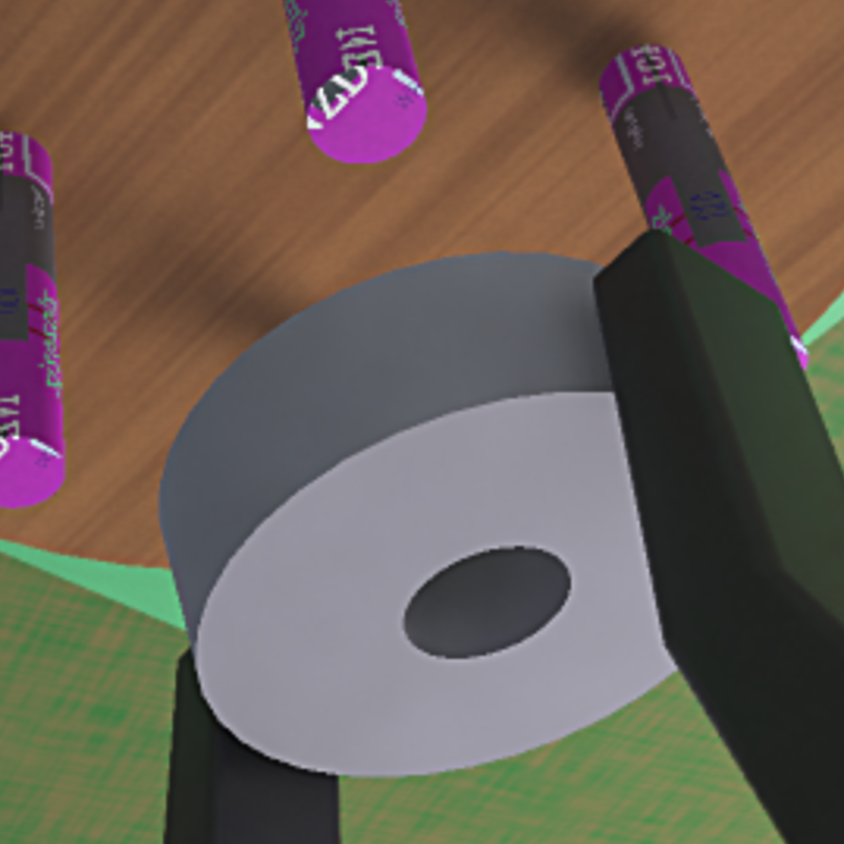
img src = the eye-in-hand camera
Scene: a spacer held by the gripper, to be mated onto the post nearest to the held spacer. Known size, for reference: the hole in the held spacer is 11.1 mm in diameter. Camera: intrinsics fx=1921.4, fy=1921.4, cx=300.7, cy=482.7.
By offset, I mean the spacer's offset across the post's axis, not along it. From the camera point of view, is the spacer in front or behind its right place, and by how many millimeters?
Behind, 5.6 mm

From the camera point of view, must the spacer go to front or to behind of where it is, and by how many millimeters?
To front, 5.6 mm

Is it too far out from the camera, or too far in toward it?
Too far out from the camera, 5.6 mm.

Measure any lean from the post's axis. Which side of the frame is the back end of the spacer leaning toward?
Right

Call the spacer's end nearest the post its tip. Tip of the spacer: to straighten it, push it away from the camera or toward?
Away

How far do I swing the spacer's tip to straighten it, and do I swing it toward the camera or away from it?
3°, away from the camera

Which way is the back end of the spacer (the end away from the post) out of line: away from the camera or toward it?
Away from the camera
